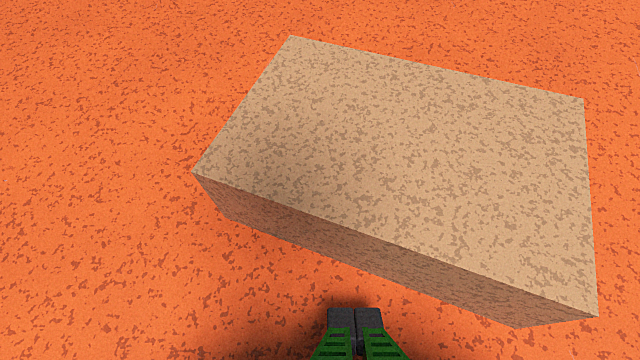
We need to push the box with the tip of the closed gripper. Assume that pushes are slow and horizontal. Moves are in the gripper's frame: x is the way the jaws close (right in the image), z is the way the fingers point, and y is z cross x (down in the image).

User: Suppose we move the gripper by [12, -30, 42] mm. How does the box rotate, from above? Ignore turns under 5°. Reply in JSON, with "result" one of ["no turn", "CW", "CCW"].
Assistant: {"result": "no turn"}

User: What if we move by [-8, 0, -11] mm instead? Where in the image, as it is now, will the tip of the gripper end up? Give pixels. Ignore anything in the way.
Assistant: [333, 339]

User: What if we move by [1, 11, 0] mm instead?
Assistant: [356, 335]

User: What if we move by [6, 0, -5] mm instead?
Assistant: [370, 326]
